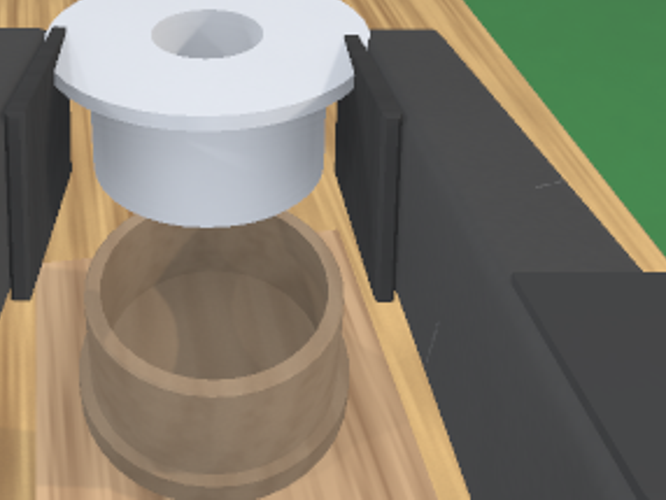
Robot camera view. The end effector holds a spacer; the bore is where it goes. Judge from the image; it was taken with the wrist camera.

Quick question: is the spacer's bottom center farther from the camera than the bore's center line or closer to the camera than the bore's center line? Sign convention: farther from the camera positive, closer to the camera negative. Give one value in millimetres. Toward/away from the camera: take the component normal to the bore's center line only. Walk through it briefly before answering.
Bottom at [208, 156], bore at [214, 281]
Gap along the axis ≈ 31.1 mm
Pushed straight in, it lands at [209, 310]
Its miss has a component of 28.4 px closer to the camera
Scale that way ≈ 4.92 px/mm
Offset = 28.4 / 4.92 = 5.8 mm
So: -5.8

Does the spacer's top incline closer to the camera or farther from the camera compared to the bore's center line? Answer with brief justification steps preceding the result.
If it were straight, the spacer would be seen about 49° from end-on
It's seen about 57° from end-on
Its top leans 57 - 49 = 8° farther from the camera, so its bottom points closer to the camera
So: farther

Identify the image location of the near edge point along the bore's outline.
[214, 379]

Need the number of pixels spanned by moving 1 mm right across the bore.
6.1
